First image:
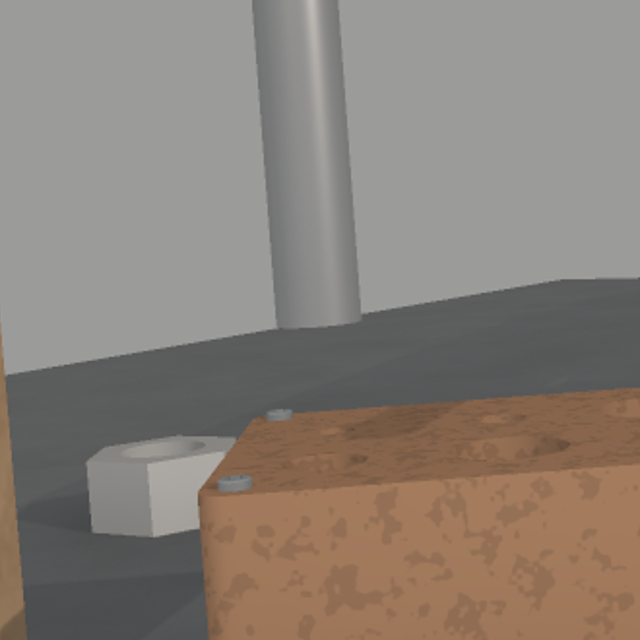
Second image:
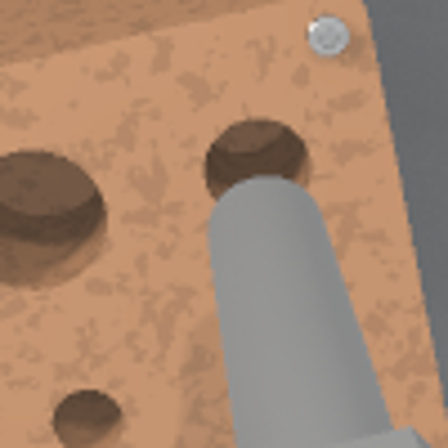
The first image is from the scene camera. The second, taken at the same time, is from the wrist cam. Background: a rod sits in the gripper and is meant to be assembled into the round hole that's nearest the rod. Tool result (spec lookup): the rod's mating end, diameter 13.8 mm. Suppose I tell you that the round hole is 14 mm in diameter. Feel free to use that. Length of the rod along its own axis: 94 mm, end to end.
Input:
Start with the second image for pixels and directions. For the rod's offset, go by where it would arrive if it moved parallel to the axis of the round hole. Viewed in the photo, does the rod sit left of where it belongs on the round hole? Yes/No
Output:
Yes
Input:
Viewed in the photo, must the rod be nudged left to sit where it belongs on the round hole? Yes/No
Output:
No
